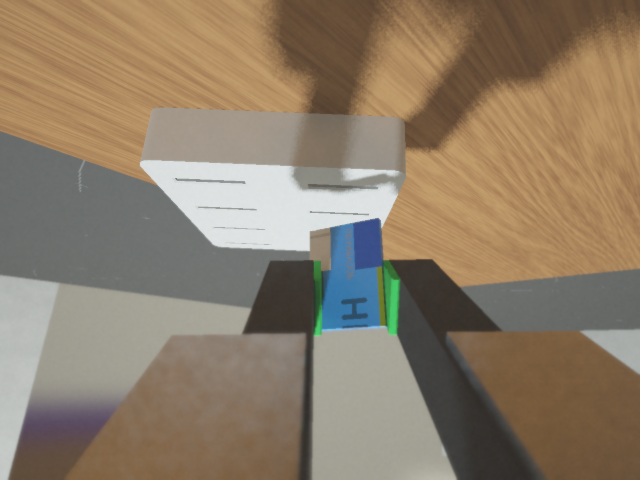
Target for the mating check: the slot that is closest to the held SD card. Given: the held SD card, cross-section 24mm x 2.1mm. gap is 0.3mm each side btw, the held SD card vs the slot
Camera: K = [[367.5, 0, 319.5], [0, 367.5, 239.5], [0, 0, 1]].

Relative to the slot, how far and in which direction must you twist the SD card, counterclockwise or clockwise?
Twist it 29° clockwise.

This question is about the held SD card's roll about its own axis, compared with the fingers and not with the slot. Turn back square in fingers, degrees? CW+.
+29°

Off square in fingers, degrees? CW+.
-29°

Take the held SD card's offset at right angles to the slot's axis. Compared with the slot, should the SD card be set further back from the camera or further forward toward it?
Further back

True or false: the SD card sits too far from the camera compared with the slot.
False

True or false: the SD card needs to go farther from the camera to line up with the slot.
True

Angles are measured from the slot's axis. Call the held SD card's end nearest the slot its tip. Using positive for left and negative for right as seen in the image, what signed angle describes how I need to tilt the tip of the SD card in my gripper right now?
-3°

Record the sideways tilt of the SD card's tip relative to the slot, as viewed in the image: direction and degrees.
Left, 3°

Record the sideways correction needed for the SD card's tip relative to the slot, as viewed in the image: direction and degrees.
Right, 3°
